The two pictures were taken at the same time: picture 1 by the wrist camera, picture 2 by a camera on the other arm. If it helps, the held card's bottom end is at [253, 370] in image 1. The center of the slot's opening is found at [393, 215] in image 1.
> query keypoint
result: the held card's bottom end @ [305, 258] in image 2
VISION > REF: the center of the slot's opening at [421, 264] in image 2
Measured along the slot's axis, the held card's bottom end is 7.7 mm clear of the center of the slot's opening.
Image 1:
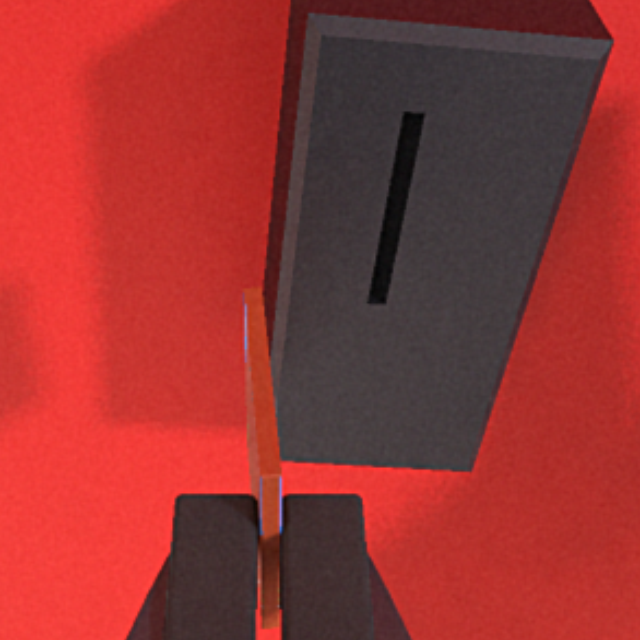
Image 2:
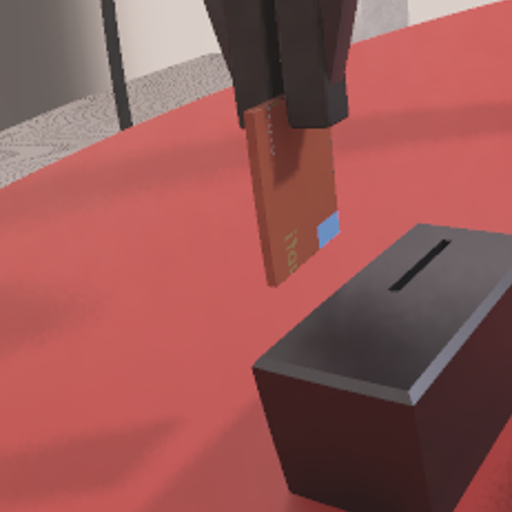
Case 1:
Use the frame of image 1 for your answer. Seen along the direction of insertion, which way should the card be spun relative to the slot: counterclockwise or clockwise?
It should be spun clockwise.
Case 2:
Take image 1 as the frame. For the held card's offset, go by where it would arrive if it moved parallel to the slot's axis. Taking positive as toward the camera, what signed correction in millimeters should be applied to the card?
+14.3 mm
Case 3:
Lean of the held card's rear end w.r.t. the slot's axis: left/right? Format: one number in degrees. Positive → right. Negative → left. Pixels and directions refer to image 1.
2.9
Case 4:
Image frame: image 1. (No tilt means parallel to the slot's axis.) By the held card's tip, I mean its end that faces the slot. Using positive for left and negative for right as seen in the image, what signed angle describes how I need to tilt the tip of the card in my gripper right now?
-2.9°
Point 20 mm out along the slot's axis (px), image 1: [412, 314]
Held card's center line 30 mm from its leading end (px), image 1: [269, 545]
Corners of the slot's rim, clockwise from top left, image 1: [403, 111], [425, 113], [385, 305], [366, 304]
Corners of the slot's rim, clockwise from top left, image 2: [387, 290], [442, 239], [452, 240], [398, 292]
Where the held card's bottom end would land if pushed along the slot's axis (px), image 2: [312, 293]
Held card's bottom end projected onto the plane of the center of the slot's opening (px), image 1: [253, 334]
